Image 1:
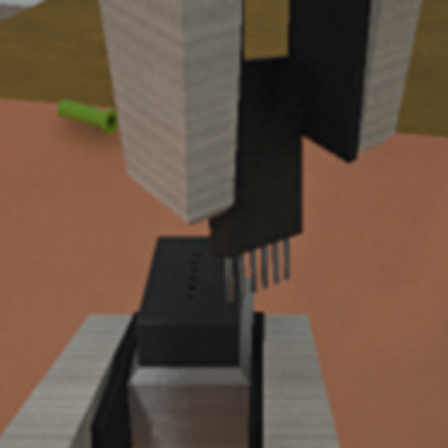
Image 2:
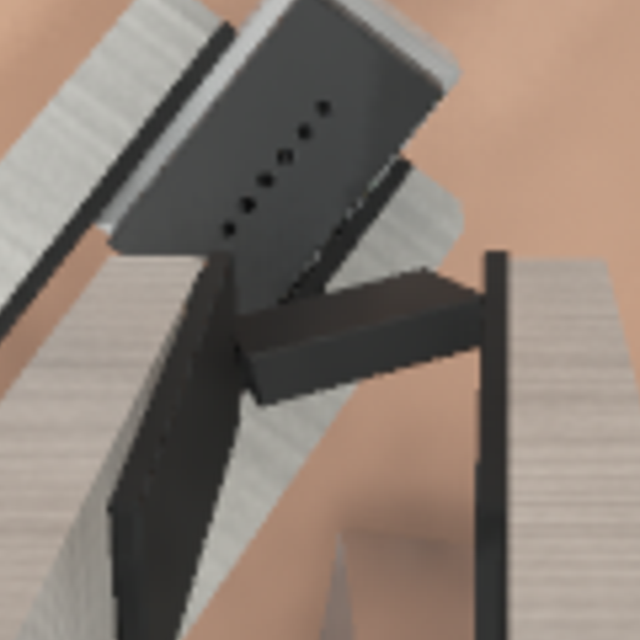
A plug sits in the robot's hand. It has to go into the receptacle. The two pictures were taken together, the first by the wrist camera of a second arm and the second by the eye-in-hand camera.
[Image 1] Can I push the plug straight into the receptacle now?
Not yet. Tilt the plug's rear end 12° to the near side, pivoting on its tip. Roll it 39° counterclockwise, as seen from its rear end. Move the plug 9.5 mm left and 7.2 mm to the far side. Then slide it straight in.
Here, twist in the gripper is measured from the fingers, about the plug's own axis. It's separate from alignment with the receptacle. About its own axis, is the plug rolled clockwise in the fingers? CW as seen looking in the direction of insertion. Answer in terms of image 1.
no
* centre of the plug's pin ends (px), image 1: (259, 289)
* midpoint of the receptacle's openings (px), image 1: (194, 274)
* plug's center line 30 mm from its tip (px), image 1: (254, 75)
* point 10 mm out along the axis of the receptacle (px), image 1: (191, 213)
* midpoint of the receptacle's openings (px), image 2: (275, 169)
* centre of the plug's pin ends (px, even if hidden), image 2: (320, 306)
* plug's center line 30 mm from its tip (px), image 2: (367, 347)
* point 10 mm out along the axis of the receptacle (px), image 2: (272, 194)
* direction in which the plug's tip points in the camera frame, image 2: [-0.21, 0.01, 0.98]
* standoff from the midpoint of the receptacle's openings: 1.2 mm
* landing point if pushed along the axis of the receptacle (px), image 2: (320, 303)
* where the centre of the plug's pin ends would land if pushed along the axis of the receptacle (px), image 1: (259, 296)
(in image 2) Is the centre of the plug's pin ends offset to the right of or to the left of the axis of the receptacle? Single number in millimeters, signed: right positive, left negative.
3.5
